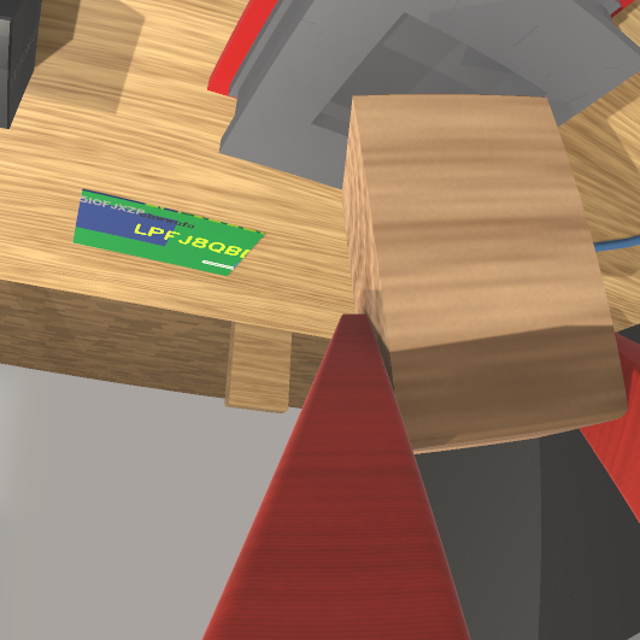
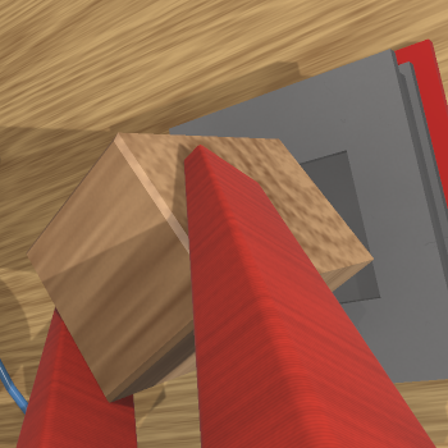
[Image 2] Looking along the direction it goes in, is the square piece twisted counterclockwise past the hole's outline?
Yes.
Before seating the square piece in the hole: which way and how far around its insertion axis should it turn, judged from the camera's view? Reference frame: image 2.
clockwise 26°
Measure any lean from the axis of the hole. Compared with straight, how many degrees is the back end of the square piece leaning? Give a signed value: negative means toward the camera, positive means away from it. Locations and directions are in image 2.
+8°
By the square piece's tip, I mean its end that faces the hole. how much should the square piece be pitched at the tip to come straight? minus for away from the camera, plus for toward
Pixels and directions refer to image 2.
-8°
